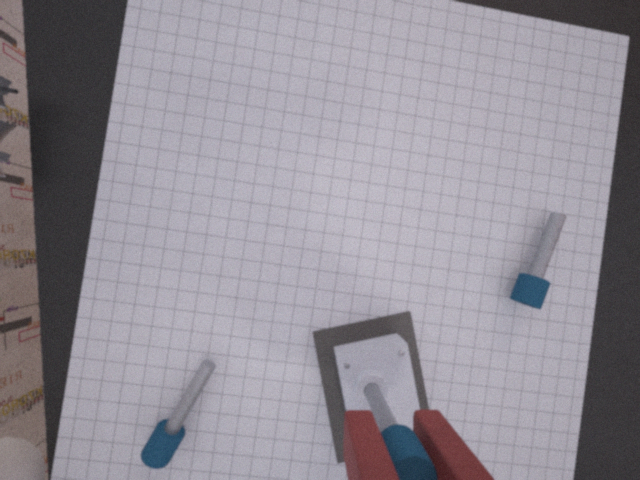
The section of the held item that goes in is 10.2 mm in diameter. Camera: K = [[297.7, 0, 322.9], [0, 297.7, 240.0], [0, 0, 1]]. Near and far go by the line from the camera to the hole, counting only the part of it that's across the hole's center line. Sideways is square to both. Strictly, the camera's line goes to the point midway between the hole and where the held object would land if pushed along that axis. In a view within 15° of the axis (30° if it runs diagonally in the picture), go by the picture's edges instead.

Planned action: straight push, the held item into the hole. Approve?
Yes. It's lined up and straight, so push it straight in.
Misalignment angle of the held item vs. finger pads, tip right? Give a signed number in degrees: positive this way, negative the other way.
0.0
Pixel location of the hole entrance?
[371, 391]
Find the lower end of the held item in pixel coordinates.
[372, 391]
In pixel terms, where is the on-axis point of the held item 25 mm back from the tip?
[382, 413]
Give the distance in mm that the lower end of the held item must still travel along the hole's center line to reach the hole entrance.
0.6 mm
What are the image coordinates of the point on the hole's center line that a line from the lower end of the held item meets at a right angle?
[372, 391]
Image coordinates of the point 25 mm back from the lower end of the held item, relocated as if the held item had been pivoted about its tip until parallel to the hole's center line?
[382, 413]
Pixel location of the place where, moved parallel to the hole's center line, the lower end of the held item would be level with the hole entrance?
[372, 391]
